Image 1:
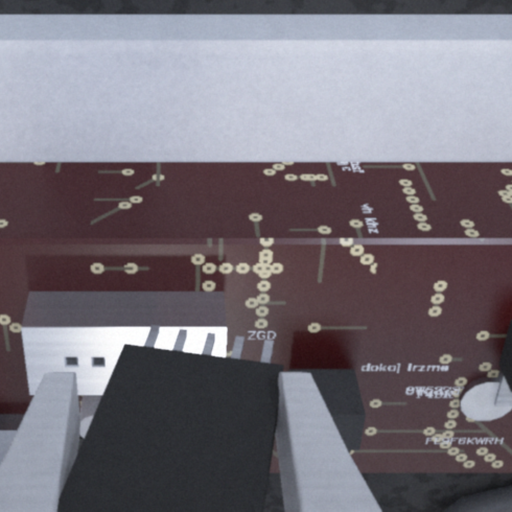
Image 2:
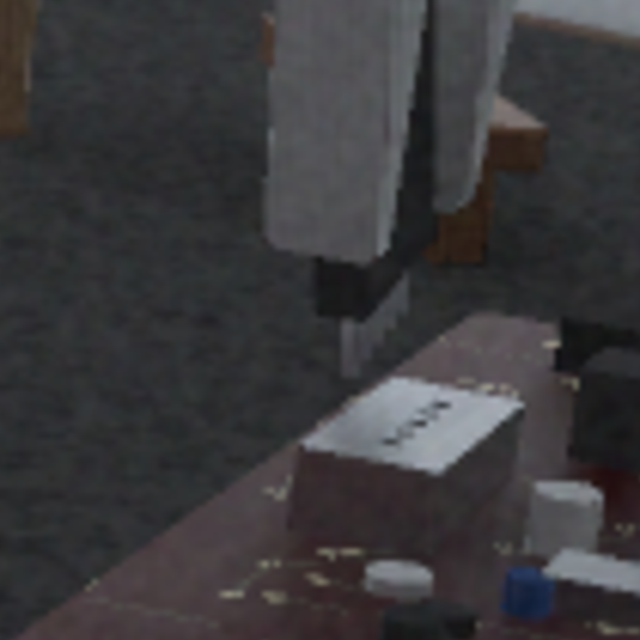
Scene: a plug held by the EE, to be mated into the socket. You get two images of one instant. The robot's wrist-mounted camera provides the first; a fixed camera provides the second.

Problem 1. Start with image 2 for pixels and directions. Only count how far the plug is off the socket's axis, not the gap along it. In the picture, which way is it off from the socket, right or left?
left
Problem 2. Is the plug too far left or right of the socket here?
left
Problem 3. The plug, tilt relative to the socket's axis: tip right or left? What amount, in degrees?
7 degrees right
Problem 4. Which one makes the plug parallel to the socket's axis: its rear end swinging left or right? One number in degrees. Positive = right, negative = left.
7
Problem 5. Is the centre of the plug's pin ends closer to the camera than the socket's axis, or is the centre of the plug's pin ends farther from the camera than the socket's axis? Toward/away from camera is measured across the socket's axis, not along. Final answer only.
farther
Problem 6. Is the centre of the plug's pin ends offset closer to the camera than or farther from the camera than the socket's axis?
farther
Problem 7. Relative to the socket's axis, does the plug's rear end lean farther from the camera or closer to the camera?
closer
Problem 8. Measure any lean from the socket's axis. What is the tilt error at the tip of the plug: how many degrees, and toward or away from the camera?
10° away from the camera
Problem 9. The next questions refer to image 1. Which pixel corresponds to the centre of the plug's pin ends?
[211, 336]
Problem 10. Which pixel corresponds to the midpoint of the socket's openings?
[125, 362]
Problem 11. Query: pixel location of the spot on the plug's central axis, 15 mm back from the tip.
[187, 420]
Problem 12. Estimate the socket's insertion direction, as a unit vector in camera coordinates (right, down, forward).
[0.00, -0.54, 0.84]
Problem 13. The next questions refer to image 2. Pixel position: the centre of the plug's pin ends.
[376, 343]
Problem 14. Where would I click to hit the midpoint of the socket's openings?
[415, 422]
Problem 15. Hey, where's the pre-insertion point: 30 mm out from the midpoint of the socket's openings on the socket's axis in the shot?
[467, 75]
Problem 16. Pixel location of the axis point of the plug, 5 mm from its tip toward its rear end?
[376, 290]
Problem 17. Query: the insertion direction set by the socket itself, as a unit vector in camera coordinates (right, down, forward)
[-0.17, 0.98, 0.13]
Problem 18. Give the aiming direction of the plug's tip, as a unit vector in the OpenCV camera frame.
[-0.07, 0.94, 0.33]
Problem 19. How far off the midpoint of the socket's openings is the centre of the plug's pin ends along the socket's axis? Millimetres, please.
3 mm
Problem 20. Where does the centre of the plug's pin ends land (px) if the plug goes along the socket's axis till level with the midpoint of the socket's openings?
[371, 378]
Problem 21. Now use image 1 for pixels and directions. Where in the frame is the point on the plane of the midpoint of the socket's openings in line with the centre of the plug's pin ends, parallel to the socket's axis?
[210, 318]
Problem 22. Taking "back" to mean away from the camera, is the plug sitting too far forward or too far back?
too far forward
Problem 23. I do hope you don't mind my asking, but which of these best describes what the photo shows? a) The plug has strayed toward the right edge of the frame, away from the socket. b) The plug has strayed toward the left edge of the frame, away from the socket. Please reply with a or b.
a
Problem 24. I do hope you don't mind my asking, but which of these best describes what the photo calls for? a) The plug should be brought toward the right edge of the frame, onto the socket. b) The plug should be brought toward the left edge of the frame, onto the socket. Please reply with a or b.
b
